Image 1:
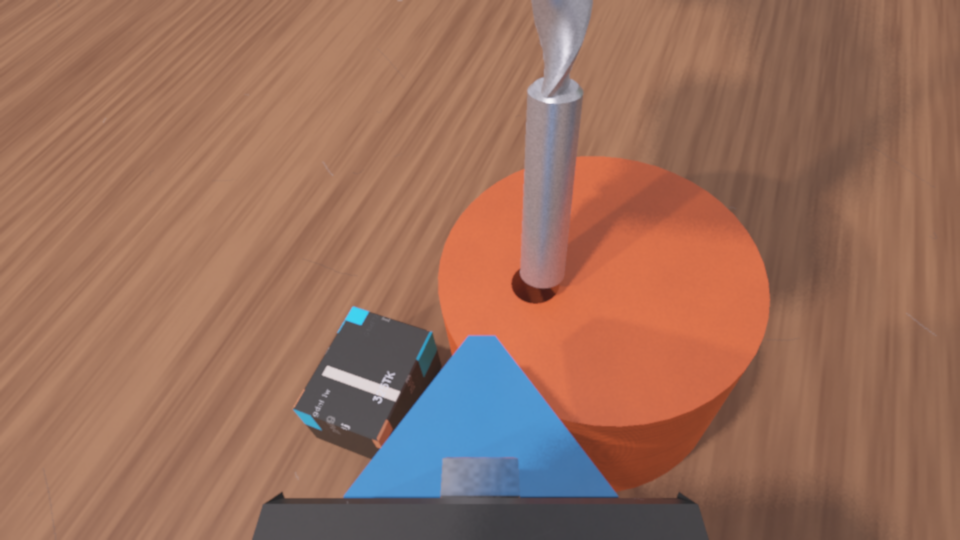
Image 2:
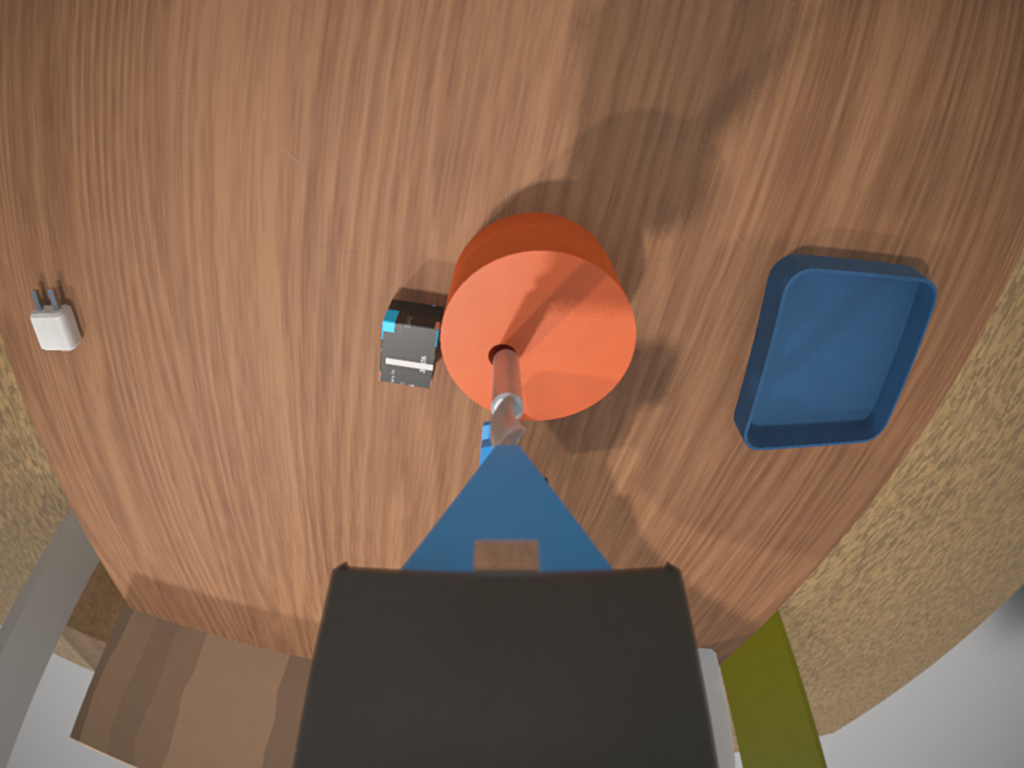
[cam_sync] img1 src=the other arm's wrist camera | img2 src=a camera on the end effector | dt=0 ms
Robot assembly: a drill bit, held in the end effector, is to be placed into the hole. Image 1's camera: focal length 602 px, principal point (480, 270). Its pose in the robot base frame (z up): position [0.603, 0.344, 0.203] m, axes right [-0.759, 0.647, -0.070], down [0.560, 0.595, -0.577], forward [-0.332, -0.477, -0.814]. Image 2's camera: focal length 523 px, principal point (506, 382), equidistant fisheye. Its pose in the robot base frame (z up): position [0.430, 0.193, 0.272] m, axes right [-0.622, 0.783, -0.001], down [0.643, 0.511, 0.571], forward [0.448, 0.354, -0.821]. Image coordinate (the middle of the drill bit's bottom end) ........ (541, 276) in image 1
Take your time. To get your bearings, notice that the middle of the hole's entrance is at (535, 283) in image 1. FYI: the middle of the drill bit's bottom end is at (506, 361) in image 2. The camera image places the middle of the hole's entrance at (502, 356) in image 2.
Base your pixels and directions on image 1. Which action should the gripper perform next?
Swing the drill bit's back end 2 deg left and 14 deg closer to the camera, pivoting on its leading end. Move the drill bit 2 mm left. Then push it straight in.
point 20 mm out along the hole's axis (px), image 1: (535, 240)
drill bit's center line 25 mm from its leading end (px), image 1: (547, 202)
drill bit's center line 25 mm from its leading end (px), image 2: (506, 379)
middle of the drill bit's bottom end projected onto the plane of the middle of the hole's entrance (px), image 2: (506, 356)
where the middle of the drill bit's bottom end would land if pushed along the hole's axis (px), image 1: (541, 284)
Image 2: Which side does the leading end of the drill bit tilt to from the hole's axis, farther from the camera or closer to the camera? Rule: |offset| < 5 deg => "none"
farther
